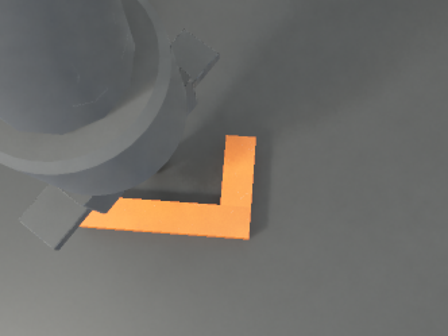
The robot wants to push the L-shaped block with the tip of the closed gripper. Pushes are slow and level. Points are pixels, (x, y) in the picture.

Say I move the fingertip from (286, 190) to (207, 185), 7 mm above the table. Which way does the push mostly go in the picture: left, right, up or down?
left

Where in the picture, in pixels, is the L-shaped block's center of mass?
(187, 204)

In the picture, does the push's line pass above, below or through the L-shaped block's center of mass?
Above it

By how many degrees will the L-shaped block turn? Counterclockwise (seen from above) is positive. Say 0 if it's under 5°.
7
